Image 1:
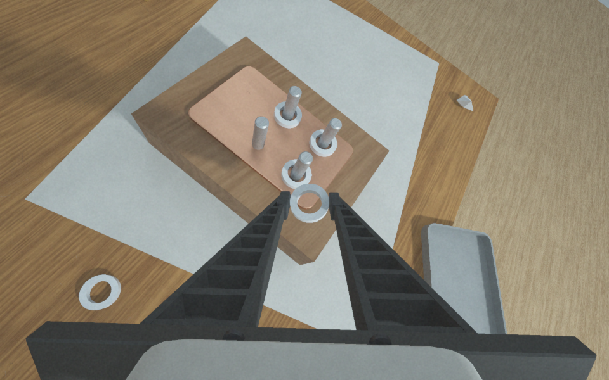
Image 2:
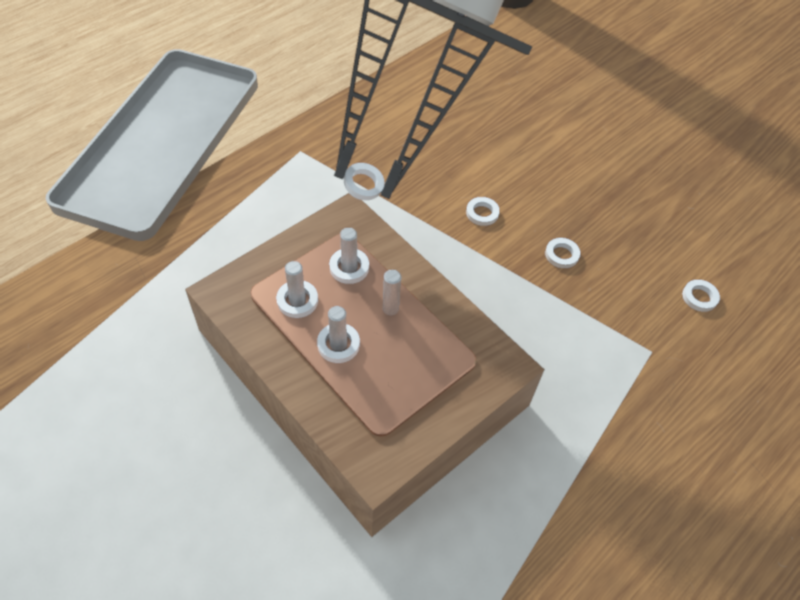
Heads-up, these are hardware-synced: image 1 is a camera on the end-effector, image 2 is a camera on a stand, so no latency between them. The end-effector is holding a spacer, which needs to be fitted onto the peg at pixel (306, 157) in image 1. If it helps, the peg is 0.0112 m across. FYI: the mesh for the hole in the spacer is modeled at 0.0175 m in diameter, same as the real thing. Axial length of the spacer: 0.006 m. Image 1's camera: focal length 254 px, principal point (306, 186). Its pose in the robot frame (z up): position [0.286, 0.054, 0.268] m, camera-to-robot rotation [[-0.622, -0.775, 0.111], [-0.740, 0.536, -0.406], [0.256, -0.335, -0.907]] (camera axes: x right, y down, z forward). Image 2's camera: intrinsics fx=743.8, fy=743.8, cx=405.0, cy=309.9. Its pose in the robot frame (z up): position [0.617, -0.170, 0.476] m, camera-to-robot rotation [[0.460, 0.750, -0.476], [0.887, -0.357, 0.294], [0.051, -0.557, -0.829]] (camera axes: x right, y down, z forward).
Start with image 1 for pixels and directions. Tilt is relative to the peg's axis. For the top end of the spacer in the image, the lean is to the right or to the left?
left
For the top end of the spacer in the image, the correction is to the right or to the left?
right
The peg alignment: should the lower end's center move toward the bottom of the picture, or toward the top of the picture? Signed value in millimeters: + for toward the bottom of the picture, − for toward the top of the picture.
-40.1
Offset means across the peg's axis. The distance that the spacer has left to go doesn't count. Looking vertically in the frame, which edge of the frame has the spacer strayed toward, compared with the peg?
The bottom edge
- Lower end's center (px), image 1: (309, 204)
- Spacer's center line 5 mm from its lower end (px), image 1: (309, 201)
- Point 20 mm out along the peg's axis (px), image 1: (313, 144)
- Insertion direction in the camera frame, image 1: [-0.26, 0.33, 0.91]
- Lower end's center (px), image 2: (362, 184)
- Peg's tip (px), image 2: (348, 233)
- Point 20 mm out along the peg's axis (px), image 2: (348, 213)
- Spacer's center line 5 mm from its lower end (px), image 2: (364, 179)
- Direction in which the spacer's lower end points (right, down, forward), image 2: [-0.29, 0.45, 0.85]
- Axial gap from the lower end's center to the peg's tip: 5.7 mm
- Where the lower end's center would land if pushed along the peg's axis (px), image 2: (362, 189)
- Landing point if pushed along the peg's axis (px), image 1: (307, 206)
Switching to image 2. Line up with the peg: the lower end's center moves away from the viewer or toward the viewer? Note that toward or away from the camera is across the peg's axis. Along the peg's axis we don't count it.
Toward
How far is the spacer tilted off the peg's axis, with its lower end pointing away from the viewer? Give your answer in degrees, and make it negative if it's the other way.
7
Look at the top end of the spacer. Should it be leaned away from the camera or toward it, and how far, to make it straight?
Away from the camera, 7 degrees
